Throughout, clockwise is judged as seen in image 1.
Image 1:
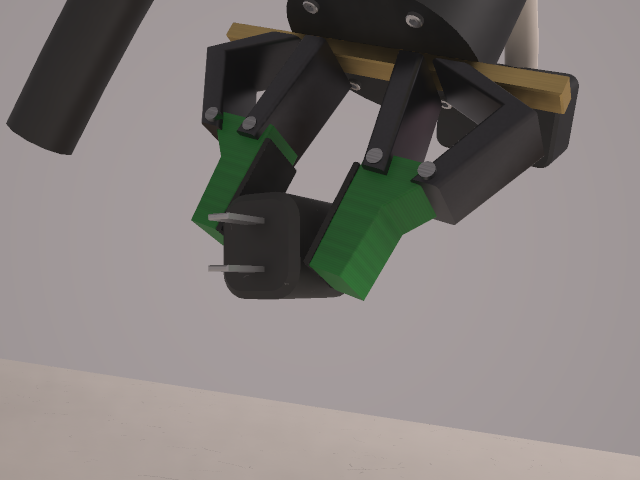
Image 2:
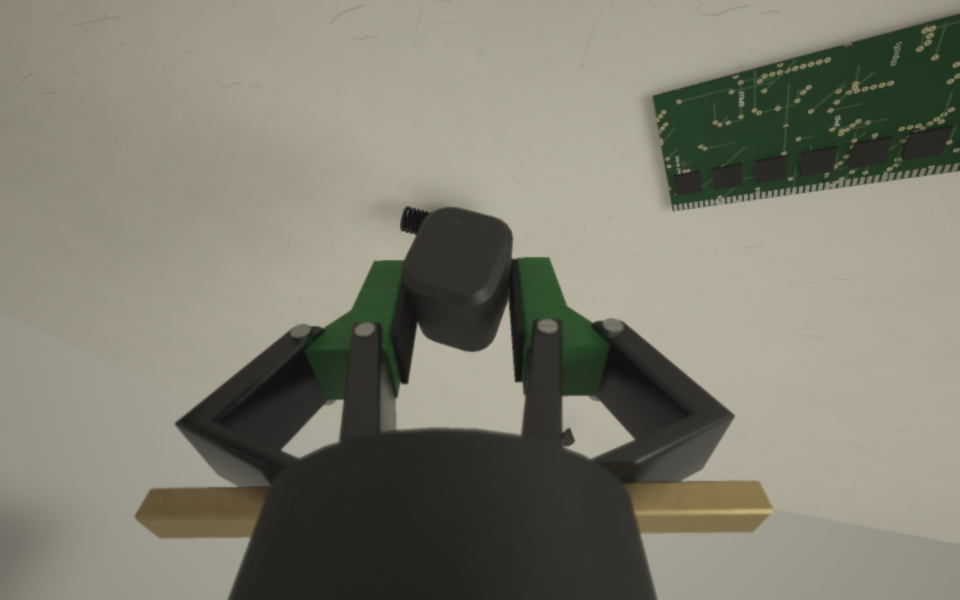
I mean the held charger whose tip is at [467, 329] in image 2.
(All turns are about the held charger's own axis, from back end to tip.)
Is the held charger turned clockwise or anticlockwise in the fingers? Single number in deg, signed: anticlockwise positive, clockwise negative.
19

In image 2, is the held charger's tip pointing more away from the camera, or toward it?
away

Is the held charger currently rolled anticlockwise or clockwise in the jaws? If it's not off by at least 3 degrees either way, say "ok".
anticlockwise
